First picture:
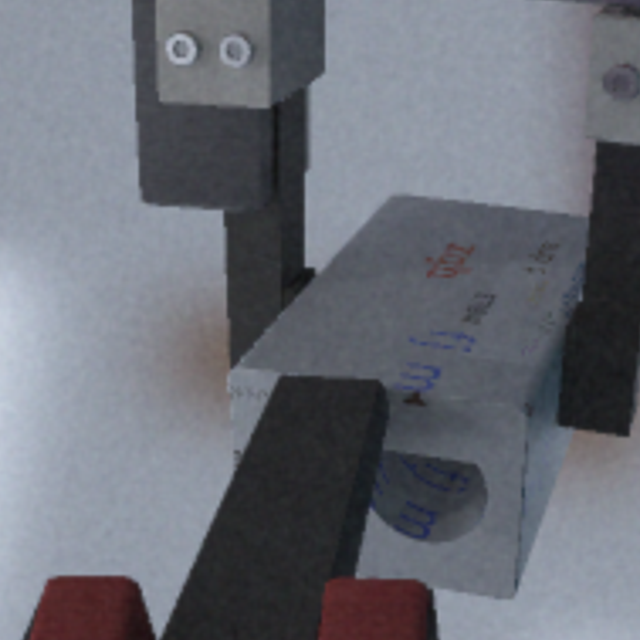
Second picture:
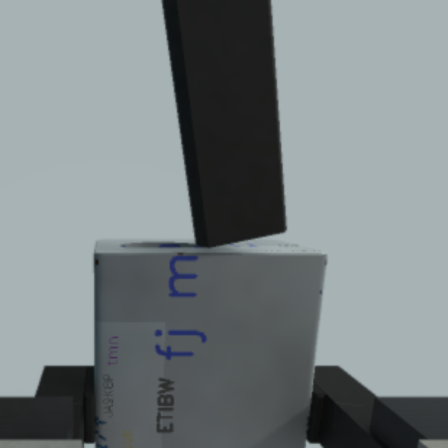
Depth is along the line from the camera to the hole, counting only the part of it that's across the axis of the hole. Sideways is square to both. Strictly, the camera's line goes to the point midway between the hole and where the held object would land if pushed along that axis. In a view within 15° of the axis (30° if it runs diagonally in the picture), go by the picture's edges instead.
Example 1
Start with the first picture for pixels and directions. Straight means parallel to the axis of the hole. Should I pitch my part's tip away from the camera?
No.

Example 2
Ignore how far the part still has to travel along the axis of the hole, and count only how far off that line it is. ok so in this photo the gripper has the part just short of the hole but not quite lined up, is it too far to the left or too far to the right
too far to the left

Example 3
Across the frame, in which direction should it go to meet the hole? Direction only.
right

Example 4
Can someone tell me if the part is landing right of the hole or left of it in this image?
It's landing left of it.

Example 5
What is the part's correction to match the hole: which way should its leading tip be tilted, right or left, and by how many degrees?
Right, 7 degrees

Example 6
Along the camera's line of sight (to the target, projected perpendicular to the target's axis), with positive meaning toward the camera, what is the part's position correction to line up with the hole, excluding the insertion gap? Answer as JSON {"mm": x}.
{"mm": -5.1}
